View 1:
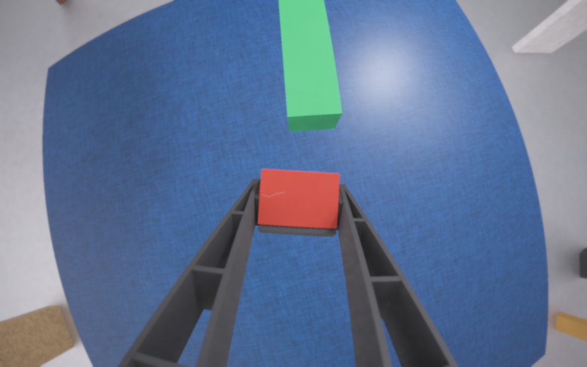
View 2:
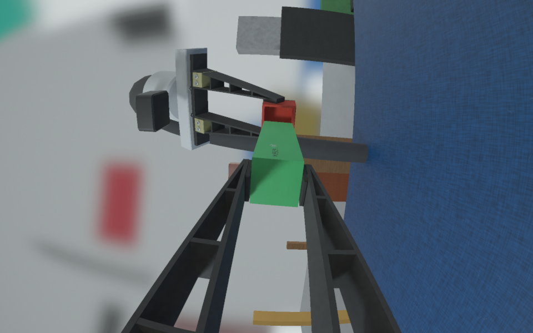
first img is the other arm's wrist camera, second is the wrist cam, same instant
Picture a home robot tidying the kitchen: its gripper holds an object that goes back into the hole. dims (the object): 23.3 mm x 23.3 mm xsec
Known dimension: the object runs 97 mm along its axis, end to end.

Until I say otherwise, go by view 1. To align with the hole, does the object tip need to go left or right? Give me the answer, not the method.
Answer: Left

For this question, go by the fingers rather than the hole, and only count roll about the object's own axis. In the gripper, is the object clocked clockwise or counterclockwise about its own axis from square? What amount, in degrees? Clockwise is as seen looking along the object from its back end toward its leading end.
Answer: 0 degrees

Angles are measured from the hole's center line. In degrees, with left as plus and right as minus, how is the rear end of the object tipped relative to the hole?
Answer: +8°

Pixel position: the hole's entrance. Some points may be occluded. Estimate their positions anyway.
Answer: [299, 175]

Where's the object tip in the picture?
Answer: [313, 123]

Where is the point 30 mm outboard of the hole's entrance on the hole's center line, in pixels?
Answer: [303, 112]

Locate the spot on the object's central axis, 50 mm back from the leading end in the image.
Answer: [303, 35]

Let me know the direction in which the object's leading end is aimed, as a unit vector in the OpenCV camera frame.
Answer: [0.08, 0.99, -0.08]

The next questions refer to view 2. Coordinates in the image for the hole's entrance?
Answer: [278, 121]

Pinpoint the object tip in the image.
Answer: [277, 135]

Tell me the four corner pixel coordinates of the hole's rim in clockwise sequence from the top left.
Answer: [264, 106], [293, 108], [291, 135], [263, 133]

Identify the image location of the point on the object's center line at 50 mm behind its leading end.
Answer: [276, 153]

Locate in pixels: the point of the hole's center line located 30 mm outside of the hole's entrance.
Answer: [277, 132]

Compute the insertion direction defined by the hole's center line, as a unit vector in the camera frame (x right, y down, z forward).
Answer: [0.06, -0.47, 0.88]

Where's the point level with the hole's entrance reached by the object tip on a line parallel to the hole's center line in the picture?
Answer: [277, 126]

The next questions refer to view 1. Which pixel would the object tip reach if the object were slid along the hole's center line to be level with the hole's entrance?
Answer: [310, 175]

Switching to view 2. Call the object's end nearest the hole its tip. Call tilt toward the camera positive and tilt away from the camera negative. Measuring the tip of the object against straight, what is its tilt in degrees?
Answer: -8°
